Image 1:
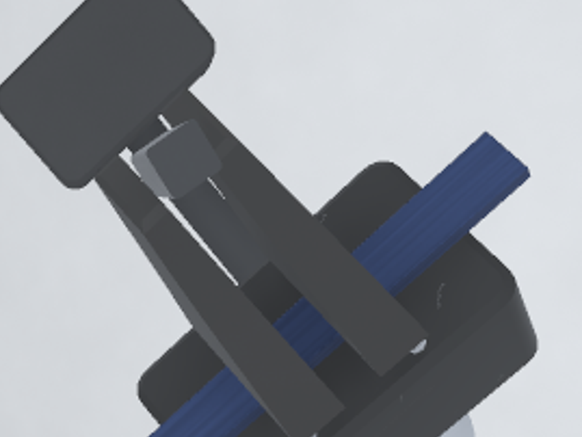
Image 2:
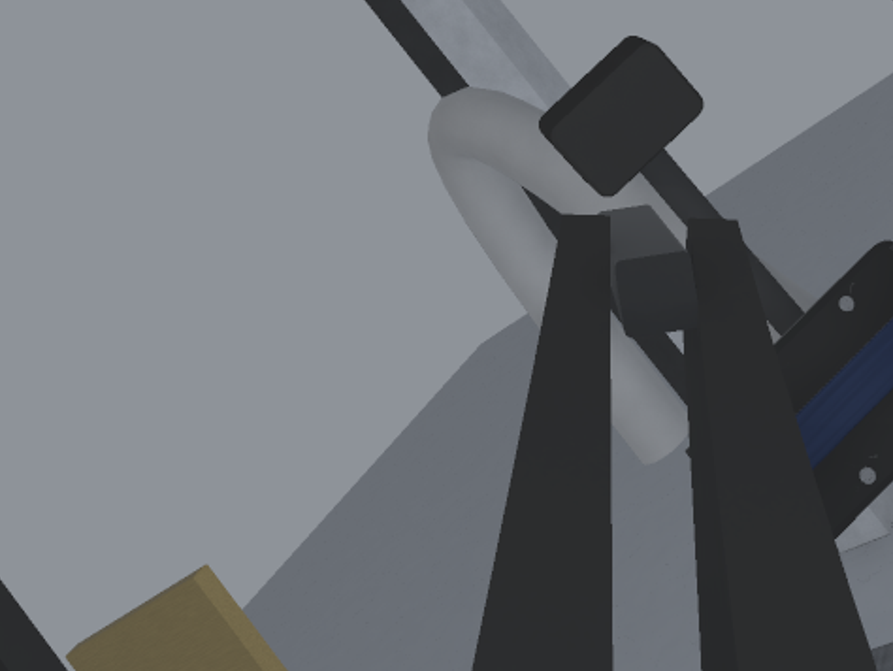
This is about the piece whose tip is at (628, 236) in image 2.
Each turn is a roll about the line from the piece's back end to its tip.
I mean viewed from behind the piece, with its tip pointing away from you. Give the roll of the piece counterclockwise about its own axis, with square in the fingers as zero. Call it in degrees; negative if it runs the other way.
10
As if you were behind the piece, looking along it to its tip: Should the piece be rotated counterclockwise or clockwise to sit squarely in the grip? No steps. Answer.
clockwise
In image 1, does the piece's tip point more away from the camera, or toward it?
toward
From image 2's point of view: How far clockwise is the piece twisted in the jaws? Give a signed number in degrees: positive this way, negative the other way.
-10
